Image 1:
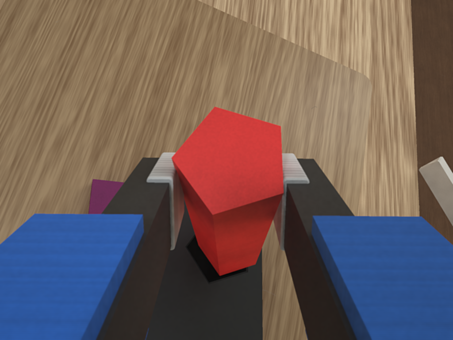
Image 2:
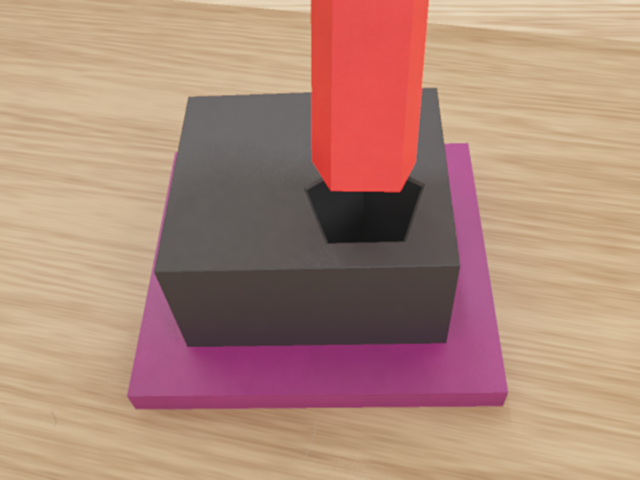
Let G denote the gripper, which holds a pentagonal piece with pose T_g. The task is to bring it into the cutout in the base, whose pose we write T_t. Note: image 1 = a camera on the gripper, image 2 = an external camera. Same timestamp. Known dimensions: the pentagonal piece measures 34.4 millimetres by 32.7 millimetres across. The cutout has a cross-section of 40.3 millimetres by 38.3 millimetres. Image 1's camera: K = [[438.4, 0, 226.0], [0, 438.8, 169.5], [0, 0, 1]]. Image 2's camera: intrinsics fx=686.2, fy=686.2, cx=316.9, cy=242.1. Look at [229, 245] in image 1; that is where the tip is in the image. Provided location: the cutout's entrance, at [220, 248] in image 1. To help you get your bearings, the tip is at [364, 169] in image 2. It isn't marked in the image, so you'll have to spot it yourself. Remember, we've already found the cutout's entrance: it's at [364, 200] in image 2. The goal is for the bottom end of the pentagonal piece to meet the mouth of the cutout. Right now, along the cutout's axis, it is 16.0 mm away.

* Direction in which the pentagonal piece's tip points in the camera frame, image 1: [0.00, 0.35, 0.94]
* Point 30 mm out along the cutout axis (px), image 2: [363, 137]
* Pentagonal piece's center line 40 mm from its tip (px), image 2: [368, 46]
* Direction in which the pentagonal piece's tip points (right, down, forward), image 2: [0.00, 0.84, 0.55]
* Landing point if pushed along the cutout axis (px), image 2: [364, 201]
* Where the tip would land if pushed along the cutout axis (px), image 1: [220, 248]
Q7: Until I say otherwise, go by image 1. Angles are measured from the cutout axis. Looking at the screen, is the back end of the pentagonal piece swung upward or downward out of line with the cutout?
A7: upward
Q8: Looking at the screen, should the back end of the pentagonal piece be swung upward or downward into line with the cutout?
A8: downward
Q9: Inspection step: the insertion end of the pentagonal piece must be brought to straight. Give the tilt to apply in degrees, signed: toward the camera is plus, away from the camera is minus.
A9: 17°
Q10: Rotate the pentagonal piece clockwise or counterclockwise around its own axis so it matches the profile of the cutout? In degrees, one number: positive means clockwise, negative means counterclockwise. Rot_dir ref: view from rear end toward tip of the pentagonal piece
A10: 0
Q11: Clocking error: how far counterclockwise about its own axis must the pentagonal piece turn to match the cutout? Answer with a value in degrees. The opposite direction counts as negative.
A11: 0
